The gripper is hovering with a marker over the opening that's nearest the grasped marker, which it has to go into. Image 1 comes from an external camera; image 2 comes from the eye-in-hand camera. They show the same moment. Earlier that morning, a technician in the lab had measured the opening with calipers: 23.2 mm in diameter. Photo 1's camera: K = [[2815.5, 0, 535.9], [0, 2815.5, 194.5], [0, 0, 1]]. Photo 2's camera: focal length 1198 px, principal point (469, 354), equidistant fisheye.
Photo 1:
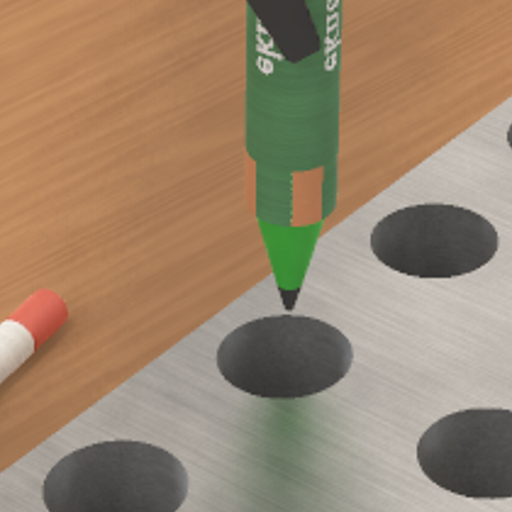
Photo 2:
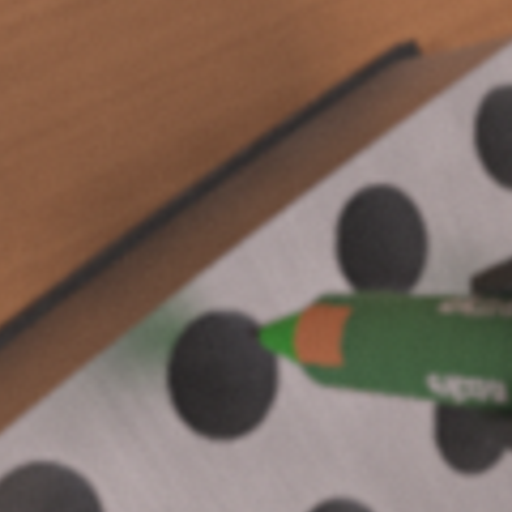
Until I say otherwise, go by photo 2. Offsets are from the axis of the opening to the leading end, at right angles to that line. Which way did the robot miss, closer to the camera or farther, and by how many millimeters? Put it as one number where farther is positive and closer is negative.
+2.5 mm

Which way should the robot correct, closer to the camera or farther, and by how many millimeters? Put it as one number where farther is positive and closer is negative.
-2.5 mm

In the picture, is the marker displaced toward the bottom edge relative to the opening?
No

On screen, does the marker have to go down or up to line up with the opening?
Down

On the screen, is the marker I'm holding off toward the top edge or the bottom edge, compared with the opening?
top

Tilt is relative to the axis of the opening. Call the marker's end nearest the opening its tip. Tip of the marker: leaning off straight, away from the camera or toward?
Toward

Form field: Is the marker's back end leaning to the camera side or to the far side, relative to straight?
The back end leans 1.7° to the far side.

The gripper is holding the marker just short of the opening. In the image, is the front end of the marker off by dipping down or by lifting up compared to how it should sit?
up
